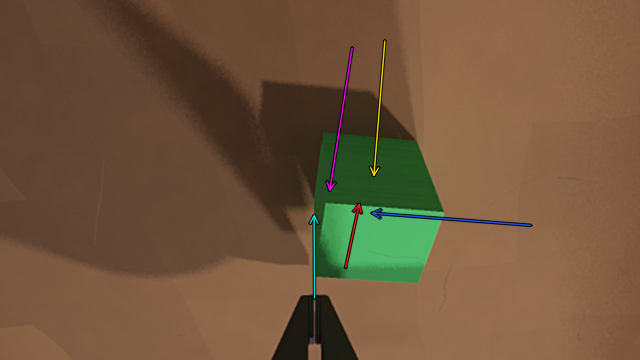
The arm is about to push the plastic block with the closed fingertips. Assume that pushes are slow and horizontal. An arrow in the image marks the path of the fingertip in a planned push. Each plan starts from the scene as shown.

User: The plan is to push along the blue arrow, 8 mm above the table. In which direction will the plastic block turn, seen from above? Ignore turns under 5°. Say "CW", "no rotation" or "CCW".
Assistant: CW

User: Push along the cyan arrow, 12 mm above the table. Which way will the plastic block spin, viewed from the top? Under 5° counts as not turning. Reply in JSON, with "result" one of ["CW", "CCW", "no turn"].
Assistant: {"result": "CW"}

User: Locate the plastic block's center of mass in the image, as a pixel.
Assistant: (368, 205)
